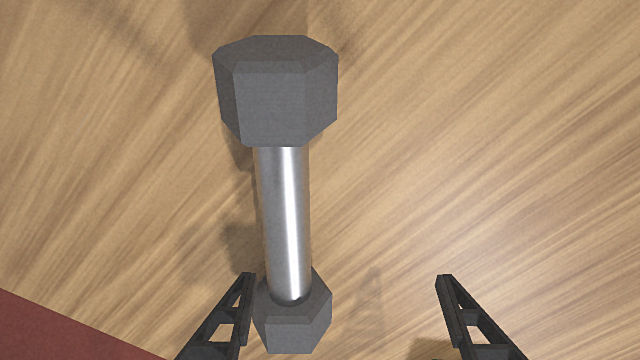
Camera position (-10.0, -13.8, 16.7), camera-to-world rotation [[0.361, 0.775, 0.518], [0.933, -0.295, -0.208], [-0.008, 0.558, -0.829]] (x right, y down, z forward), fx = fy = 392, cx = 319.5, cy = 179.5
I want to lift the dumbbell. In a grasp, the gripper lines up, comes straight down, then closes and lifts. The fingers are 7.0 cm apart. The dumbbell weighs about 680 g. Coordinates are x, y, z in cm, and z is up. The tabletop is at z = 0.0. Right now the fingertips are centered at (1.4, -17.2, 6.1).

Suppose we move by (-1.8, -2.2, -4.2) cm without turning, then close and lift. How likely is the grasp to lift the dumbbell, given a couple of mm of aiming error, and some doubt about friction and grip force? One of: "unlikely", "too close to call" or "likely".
likely

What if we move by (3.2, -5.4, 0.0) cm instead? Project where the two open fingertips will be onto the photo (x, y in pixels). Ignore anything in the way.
(183, 350) and (334, 351)

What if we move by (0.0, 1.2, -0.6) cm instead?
(285, 259) and (461, 261)

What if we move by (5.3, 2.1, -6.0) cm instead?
(344, 249) and (465, 250)

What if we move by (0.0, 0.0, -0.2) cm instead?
(257, 274) and (434, 276)
